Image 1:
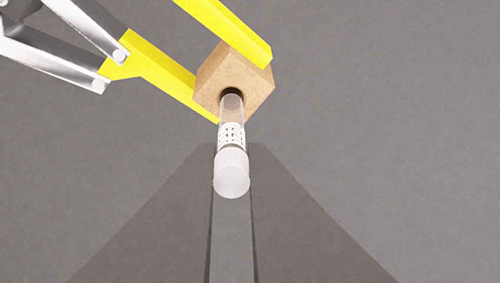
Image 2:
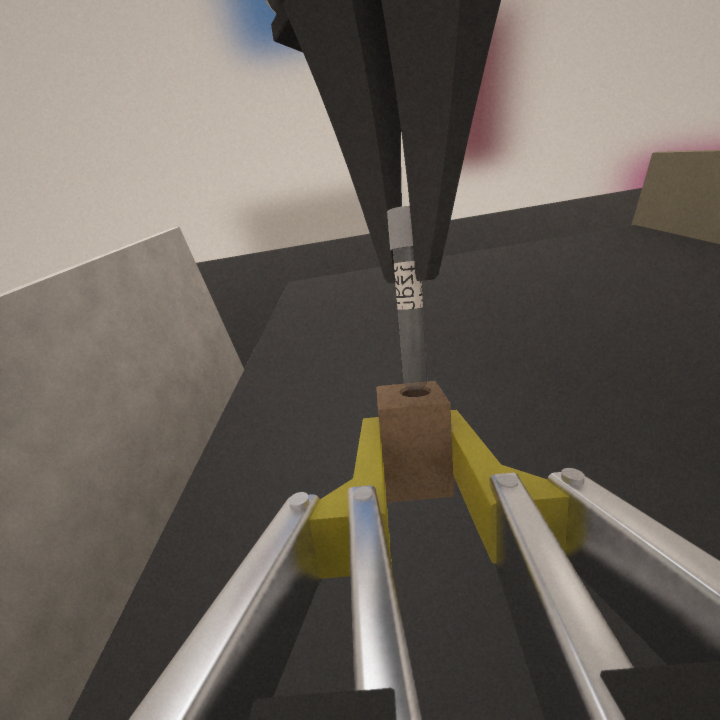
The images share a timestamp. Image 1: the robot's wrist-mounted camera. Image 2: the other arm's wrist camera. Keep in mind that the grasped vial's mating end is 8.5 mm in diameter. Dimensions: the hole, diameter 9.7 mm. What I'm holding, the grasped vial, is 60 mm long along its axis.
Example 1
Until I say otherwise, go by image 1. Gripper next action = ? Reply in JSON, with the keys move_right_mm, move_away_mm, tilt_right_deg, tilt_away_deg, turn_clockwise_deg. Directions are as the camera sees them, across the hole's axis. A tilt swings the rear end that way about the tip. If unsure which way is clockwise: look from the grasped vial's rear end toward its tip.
{"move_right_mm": 0.0, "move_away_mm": -0.4, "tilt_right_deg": 0, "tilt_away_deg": 0, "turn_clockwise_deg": 0}
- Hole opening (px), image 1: [231, 99]
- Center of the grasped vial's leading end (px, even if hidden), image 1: [231, 100]
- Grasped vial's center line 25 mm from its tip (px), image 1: [231, 128]
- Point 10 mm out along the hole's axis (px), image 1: [231, 109]
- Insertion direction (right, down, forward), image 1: [-0.03, -0.45, 0.89]
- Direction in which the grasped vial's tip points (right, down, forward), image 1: [-0.03, -0.45, 0.89]
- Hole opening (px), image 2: [415, 391]
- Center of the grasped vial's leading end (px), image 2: [416, 390]
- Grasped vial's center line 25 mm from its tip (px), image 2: [411, 321]
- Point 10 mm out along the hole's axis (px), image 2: [413, 364]
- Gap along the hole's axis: 0.2 mm
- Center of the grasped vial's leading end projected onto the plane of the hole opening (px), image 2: [416, 390]
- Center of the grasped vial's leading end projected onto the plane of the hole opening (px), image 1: [231, 100]
